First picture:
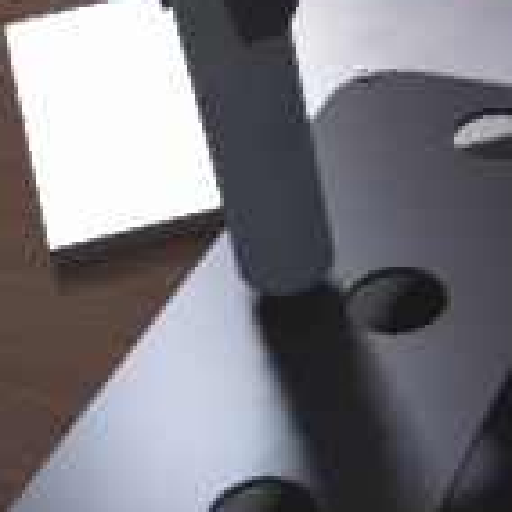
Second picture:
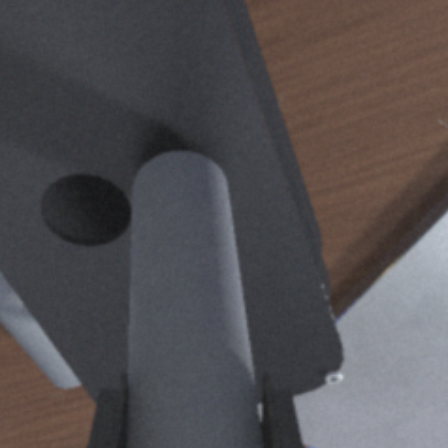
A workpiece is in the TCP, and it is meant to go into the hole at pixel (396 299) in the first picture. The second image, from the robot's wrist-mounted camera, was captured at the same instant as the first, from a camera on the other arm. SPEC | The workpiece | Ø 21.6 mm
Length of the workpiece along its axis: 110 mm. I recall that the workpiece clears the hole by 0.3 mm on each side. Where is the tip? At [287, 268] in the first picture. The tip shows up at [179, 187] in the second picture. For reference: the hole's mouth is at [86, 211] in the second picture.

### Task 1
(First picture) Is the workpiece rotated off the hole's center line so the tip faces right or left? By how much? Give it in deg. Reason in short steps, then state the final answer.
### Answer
Tip at [287, 268]
50 mm back along its center line: [243, 70]
If it were straight, that would be at [256, 71]
The difference has a component of 12.7 px left
At about 5.13 px/mm, that's 12.7 / 5.13 = 2.5 mm
Its tail end leans asin(2.5 / 50) = 3° that way, so its tip points right
Answer: right, 3°

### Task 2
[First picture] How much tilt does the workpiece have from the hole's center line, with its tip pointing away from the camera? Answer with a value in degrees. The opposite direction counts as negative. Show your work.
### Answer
Tip at [287, 268]
50 mm back along its center line: [243, 70]
If it were straight, that would be at [256, 71]
The difference has a component of 2.9 px away from the camera
At about 2.71 px/mm, that's 2.9 / 2.71 = 1.1 mm
Its tail end leans asin(1.1 / 50) = 1° that way, so its tip points toward the camera
Answer: -1

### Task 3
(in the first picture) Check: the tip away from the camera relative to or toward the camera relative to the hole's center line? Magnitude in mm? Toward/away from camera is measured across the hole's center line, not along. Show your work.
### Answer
The first picture: tip at [287, 268], hole at [396, 299]
The second picture: tip at [179, 187], hole at [86, 211]
Let g be the gap along the axis, d the offset away from the first picture's camera, and s the offset to the right in the first picture
s ≈ -22.6 mm
In the first picture it looks 9.0 mm out along the axis: 0.75 g + 0.66 d + 0.03 s = 9.0
In the second picture it looks 20.0 mm across the axis (right is positive): 0.88 d - 0.47 s = 20.0
Solving: g = 3.5 mm, d = 10.7 mm
Answer: away, 10.7 mm
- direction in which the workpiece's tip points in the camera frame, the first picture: [0.16, 0.73, 0.66]
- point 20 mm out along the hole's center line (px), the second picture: [76, 267]
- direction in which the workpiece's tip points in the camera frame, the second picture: [-0.05, -0.65, 0.76]
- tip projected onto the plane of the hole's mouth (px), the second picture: [180, 177]
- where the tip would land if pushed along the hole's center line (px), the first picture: [289, 281]

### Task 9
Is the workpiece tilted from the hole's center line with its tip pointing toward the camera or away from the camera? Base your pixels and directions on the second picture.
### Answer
away

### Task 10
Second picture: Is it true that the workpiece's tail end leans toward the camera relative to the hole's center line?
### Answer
yes
